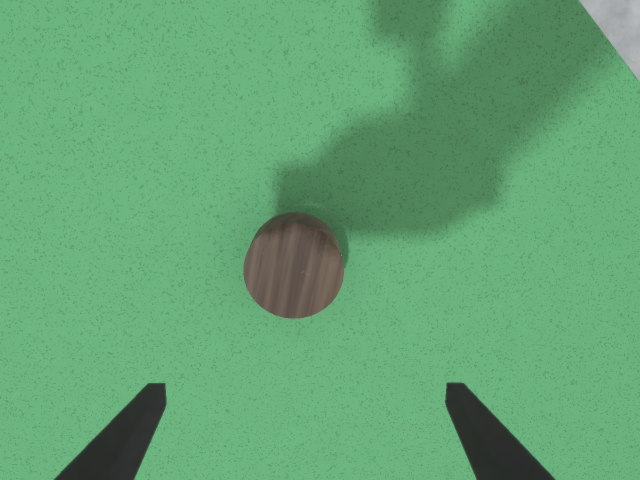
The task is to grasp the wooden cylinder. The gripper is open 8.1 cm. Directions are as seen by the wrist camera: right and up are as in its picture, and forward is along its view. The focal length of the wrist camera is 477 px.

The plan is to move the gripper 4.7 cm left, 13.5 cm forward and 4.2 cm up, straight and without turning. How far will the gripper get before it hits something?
About 13.8 cm
